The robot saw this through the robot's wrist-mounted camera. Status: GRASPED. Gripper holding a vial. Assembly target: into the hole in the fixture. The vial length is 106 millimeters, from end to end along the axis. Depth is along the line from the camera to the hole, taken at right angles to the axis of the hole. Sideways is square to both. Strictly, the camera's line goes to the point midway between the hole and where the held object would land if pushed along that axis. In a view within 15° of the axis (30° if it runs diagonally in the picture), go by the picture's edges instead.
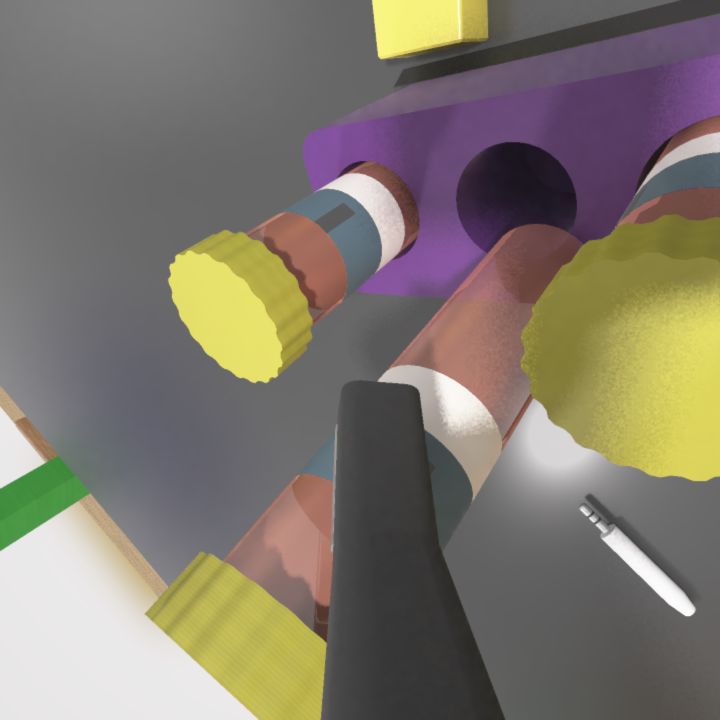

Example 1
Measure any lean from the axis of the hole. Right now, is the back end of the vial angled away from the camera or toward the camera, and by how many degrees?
Away from the camera, 5 degrees

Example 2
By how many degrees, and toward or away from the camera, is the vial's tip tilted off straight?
5 degrees, toward the camera.

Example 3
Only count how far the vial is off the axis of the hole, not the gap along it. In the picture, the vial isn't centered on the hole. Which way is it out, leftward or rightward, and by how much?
Rightward, 15.5 mm

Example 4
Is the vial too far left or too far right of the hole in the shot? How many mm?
Right, 15.5 mm

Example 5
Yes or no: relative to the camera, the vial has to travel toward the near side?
Yes

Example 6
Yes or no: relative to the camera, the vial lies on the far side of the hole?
Yes
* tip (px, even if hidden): x=543, y=271
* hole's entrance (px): x=512, y=206
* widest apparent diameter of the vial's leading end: 99 px
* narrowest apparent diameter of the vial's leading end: 80 px
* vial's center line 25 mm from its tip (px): x=499, y=332
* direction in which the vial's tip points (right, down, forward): [0.57, -0.62, 0.54]
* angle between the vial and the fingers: 35°
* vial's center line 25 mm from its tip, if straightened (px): x=502, y=325
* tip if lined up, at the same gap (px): x=510, y=208
